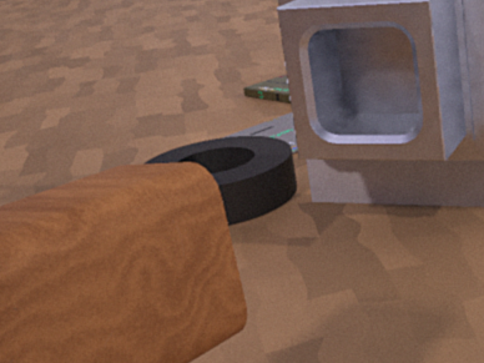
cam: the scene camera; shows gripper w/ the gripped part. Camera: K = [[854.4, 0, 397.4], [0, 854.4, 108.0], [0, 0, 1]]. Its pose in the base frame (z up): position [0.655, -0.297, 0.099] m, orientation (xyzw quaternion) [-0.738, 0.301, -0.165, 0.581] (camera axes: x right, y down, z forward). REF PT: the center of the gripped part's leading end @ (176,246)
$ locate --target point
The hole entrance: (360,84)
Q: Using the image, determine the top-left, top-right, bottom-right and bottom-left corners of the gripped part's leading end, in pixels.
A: (103,165), (214,160), (255,336), (142,321)

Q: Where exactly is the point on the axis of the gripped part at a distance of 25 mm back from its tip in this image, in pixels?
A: (40,309)

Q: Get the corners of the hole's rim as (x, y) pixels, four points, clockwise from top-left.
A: (302,31), (407,26), (419,137), (316,137)

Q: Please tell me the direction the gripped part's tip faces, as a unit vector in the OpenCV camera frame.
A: [0.57, -0.23, 0.78]

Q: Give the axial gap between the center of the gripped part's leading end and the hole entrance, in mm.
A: 93.4 mm

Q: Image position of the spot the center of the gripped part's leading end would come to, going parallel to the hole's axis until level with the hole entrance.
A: (371,93)

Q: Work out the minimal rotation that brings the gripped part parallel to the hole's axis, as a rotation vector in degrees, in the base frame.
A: [2, -3, 16]

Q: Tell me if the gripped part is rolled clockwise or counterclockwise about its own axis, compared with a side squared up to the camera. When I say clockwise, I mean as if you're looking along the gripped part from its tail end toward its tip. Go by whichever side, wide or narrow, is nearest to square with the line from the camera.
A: Clockwise

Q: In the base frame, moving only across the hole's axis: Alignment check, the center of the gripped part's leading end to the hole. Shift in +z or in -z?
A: +z

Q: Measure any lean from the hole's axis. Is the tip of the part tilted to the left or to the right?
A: The tip is tilted to the right.

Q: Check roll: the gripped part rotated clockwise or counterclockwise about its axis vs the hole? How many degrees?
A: Counterclockwise, 8°

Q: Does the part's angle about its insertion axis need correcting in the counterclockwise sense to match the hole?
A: No.

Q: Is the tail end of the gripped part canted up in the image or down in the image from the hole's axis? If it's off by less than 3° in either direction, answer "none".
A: none

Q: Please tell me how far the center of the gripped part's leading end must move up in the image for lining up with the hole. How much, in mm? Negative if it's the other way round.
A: +2.2

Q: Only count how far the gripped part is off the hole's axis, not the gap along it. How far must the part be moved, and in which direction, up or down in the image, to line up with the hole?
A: 2.2 mm up

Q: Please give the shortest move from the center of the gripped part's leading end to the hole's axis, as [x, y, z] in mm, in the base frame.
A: [-1.5, 2.4, 2.5]

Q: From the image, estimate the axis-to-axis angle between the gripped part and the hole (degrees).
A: 17°
